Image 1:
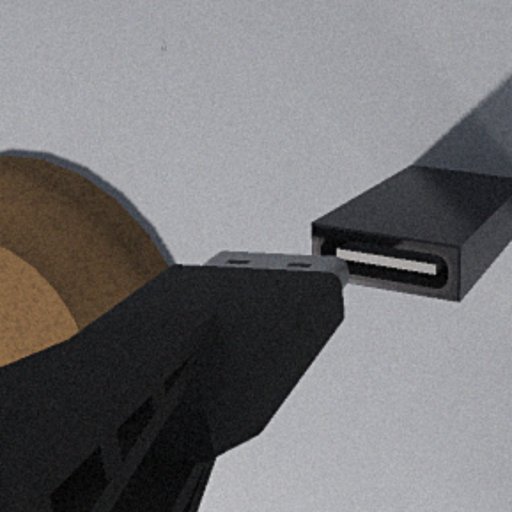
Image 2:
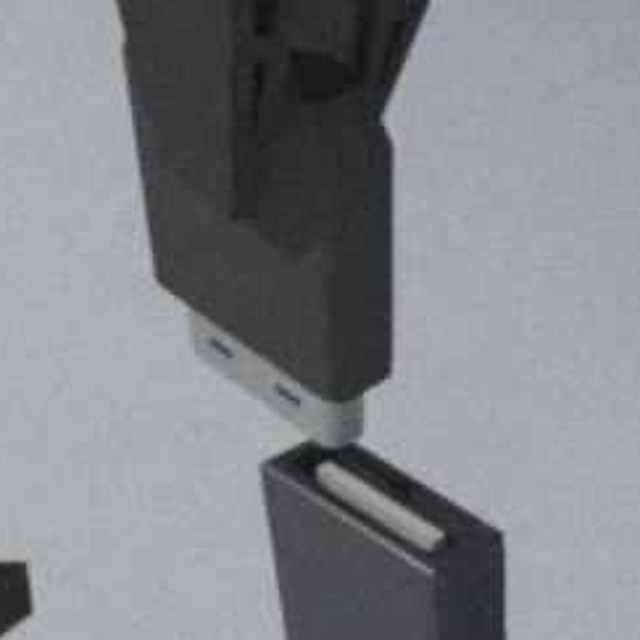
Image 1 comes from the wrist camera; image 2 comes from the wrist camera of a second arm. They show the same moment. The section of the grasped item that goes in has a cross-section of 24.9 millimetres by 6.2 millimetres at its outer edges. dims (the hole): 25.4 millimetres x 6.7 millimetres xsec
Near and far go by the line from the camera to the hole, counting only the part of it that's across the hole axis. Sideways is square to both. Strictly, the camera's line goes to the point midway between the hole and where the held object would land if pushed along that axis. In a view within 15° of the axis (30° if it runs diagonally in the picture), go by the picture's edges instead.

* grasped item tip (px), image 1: (281, 268)
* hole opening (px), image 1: (383, 263)
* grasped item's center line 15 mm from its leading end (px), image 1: (238, 310)
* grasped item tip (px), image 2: (277, 389)
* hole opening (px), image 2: (379, 495)
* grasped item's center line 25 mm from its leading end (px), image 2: (264, 204)
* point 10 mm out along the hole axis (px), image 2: (373, 423)
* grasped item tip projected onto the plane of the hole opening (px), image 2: (284, 441)
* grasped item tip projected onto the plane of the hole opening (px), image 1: (305, 253)
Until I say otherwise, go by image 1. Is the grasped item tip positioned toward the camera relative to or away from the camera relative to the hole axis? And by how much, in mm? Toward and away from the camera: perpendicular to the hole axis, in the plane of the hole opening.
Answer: away, 12.7 mm
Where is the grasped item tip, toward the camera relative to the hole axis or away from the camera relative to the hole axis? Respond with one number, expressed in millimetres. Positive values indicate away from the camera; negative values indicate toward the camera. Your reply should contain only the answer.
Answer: 12.7
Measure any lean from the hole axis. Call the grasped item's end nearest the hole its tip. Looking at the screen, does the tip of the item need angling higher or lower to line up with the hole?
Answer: Lower
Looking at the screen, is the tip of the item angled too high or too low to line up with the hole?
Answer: Too high
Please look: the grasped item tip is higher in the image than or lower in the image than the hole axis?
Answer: higher
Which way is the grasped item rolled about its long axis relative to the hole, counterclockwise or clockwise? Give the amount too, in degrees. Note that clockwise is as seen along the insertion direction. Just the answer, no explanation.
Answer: counterclockwise, 3 degrees
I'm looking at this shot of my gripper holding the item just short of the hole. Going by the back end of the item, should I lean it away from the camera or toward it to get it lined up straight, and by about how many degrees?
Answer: Away from the camera, 5°
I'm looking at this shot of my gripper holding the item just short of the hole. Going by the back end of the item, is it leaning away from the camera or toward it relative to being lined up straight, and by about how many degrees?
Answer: Toward the camera, 5°
